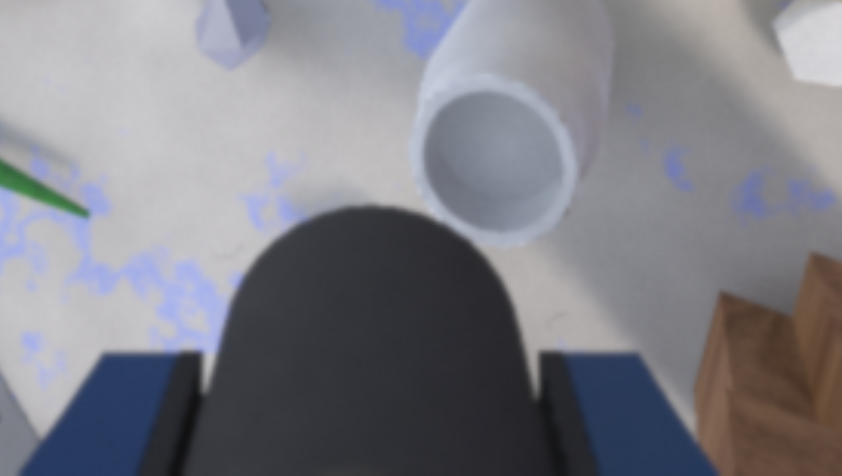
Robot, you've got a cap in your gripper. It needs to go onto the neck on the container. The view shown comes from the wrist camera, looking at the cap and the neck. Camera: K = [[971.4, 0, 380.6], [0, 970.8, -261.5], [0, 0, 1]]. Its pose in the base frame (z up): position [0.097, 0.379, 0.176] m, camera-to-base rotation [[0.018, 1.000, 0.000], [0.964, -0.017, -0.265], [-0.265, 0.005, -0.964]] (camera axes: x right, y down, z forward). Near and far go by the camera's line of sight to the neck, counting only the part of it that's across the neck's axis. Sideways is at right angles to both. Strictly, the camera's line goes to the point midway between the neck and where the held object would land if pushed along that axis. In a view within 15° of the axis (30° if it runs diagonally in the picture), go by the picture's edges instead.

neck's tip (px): (491, 161)
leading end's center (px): (371, 353)
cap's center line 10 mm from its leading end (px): (370, 436)
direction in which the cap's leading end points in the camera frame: [0.00, 0.00, 1.00]
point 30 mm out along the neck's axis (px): (444, 290)
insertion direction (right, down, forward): [0.27, -0.01, 0.96]
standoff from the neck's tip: 42.9 mm
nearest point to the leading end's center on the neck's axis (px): (414, 373)
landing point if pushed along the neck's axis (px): (462, 149)
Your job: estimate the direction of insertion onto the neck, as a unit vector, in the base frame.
[0.00, 0.00, -1.00]
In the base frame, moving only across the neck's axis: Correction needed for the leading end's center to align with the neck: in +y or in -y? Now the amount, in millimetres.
+y, 3.8 mm
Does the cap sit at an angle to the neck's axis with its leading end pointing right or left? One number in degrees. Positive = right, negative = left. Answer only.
-14.2
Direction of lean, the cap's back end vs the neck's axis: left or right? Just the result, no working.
right
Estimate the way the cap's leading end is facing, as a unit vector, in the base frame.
[0.00, -0.27, -0.96]
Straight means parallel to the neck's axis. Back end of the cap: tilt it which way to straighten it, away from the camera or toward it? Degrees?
Away from the camera, 6.0°
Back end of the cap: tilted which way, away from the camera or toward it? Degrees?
Toward the camera, 6.0°
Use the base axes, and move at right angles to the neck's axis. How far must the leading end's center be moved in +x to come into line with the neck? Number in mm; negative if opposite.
1.2
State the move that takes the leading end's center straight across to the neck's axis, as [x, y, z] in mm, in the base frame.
[1.2, 3.8, 0.0]
